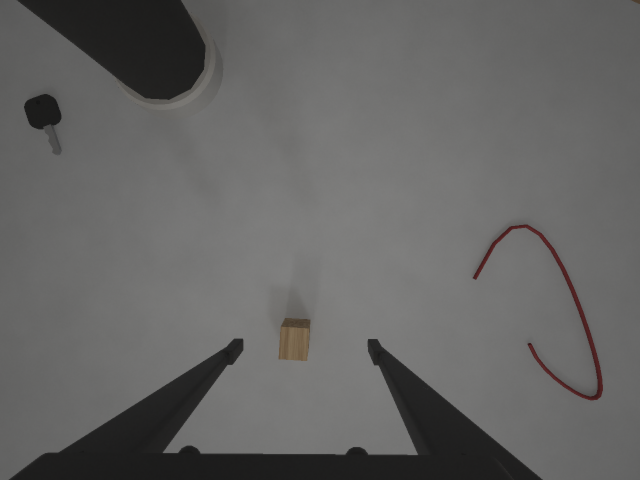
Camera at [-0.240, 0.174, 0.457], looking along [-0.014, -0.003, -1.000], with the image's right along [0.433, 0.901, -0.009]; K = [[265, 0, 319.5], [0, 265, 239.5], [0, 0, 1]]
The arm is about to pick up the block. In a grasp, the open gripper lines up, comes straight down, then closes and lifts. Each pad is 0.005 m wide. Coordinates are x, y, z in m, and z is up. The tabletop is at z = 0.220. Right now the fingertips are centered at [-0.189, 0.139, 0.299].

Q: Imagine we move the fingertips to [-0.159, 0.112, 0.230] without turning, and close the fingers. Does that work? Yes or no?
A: No

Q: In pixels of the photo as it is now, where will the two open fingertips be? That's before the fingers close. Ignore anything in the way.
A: [254, 360] and [340, 360]

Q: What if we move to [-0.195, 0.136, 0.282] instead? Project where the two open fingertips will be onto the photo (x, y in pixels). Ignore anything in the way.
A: [243, 329] and [355, 329]

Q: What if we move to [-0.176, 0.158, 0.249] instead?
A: [291, 325] and [385, 325]

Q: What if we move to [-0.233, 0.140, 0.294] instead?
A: [216, 276] and [336, 277]

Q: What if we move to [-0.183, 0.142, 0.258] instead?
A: [267, 329] and [365, 329]
